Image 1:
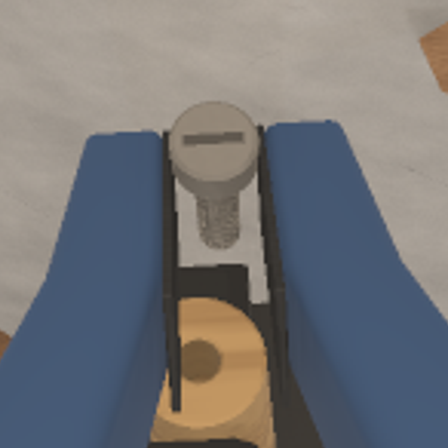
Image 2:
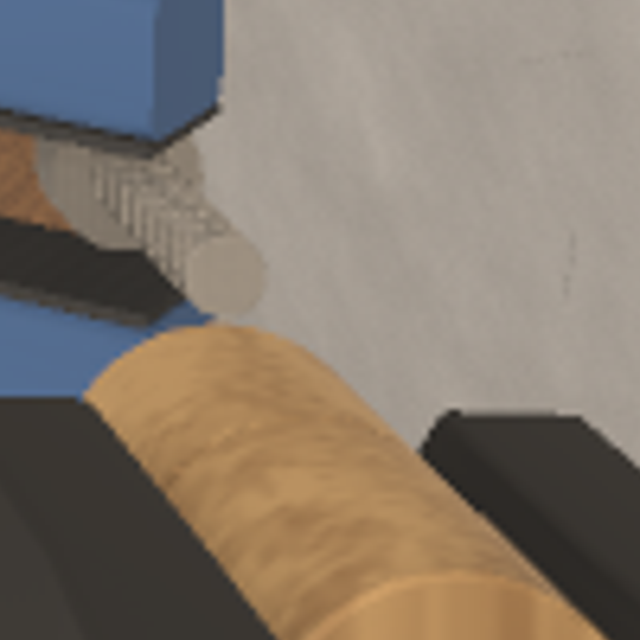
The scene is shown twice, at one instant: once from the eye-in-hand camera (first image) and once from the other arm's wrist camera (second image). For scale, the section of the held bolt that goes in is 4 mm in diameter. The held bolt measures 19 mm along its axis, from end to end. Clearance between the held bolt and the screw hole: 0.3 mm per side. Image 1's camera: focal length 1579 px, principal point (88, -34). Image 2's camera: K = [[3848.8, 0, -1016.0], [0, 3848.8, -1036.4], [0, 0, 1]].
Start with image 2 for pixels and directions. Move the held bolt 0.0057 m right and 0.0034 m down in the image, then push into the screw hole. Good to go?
No. That move goes the wrong way. Move the held bolt 0.0057 m left and 0.0034 m down in the image. Then push it straight in.

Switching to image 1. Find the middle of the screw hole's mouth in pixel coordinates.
(198, 359)

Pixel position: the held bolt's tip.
(219, 232)

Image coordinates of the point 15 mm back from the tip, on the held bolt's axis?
(214, 159)

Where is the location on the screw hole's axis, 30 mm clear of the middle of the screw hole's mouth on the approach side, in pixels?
(172, 230)

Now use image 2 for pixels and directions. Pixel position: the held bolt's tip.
(226, 277)

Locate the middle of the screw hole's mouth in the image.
(218, 486)

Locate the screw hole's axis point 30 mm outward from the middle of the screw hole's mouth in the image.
(34, 269)

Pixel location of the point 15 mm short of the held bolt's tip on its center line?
(128, 176)

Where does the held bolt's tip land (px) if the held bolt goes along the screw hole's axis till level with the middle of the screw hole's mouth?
(352, 404)

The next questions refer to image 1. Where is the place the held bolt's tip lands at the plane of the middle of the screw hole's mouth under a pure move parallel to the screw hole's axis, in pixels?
(229, 305)
